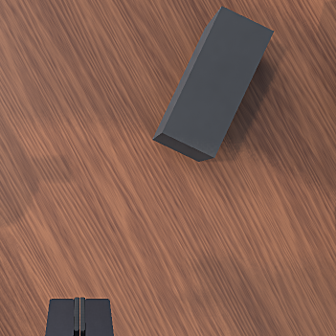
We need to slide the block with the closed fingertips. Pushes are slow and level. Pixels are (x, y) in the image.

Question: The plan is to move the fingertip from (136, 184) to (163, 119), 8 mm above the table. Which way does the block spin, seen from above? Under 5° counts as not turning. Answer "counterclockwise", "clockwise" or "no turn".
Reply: clockwise
